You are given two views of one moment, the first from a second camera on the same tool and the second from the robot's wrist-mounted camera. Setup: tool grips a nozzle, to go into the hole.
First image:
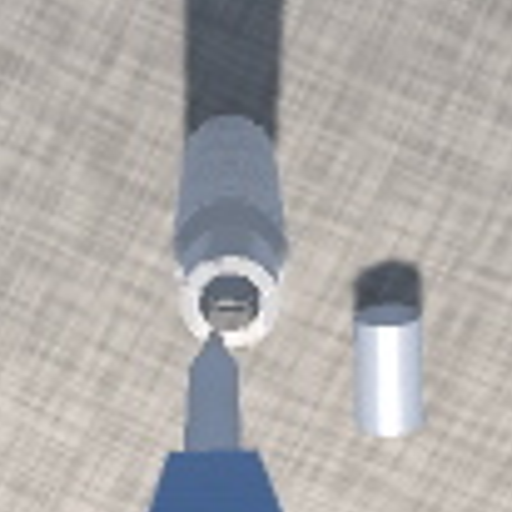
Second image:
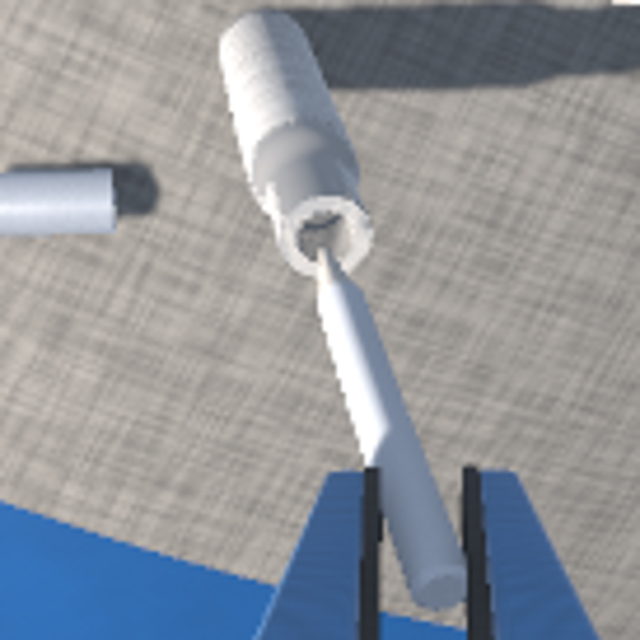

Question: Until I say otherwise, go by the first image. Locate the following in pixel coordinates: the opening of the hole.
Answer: [230, 302]
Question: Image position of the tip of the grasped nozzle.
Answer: [215, 331]
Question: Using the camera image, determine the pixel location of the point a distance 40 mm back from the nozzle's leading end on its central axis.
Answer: [212, 425]
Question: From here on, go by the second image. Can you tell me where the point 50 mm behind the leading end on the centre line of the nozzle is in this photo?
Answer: [375, 402]
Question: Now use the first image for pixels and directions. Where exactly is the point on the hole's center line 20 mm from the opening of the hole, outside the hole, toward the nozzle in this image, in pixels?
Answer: [230, 341]
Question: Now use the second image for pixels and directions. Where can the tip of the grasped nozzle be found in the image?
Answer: [324, 250]
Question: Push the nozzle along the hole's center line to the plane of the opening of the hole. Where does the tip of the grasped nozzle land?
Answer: [316, 226]
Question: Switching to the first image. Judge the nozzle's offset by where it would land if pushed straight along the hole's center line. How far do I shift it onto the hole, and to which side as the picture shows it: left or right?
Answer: 2.5 mm to the right
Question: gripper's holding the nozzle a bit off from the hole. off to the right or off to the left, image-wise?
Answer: to the left
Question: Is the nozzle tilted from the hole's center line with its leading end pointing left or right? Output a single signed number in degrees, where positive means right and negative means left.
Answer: 0
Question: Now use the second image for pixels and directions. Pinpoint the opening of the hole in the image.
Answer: [326, 237]
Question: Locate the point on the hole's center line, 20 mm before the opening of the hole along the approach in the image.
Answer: [343, 288]
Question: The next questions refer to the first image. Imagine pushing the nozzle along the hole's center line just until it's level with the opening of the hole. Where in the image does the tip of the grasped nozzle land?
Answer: [215, 311]
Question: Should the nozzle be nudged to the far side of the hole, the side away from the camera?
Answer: No
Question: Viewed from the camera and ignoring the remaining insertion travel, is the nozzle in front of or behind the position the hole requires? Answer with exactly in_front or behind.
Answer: behind
